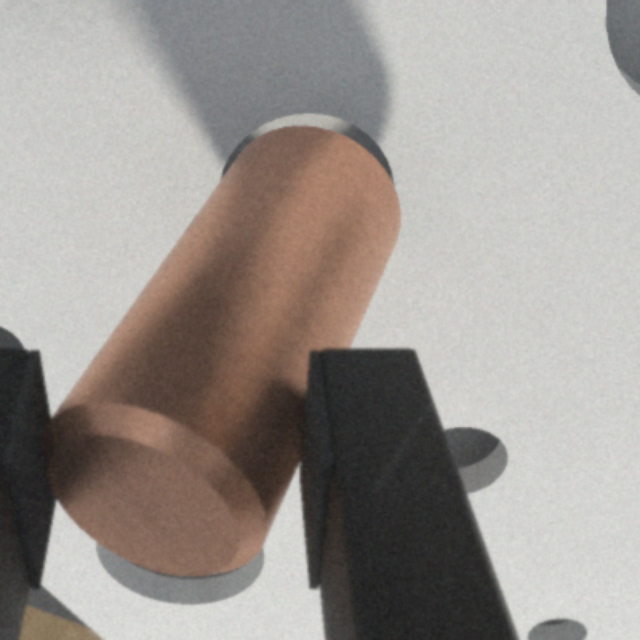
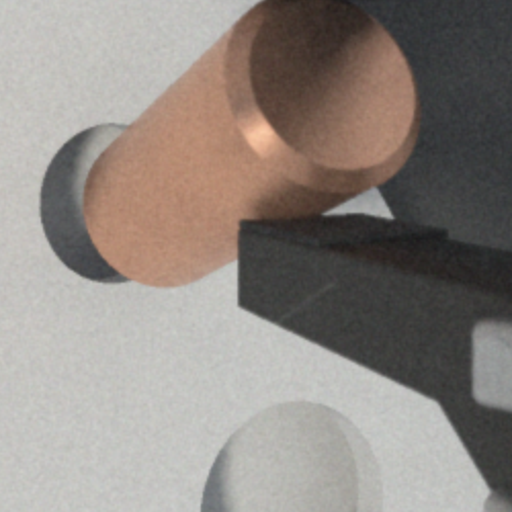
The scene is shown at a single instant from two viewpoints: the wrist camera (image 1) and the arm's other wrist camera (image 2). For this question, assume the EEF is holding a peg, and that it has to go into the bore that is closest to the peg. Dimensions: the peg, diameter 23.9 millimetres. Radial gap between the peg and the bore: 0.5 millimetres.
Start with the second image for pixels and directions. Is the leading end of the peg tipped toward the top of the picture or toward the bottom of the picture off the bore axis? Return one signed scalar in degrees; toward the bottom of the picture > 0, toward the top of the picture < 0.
+17
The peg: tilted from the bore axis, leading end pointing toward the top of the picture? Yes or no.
No
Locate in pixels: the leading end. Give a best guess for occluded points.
[154, 211]
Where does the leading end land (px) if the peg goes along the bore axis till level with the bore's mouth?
[134, 209]
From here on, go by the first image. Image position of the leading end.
[316, 202]
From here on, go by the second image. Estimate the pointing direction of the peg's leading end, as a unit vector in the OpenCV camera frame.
[-0.27, 0.37, 0.89]
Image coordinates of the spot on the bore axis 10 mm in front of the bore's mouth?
[141, 205]
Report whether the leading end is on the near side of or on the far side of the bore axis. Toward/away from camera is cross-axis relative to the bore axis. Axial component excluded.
Far side
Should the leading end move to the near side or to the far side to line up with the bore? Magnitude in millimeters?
Near side, 3.5 mm
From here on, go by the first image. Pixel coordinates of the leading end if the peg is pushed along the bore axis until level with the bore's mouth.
[315, 177]
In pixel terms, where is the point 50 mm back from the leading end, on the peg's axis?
[164, 470]
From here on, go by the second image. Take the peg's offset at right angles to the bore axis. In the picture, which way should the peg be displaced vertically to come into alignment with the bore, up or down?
Up
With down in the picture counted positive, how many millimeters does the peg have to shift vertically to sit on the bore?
-0.8 mm
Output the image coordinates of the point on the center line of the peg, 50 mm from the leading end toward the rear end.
[310, 98]
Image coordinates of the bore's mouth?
[114, 203]
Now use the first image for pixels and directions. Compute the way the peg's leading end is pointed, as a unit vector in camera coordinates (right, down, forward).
[0.37, -0.69, 0.62]
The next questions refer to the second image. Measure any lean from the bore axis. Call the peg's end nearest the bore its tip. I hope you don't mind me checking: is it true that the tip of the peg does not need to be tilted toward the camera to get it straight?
No
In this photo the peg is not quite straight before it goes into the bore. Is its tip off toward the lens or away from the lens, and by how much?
Away from the lens, 6°
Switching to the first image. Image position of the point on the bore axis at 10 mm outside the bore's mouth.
[305, 236]
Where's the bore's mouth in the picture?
[305, 198]
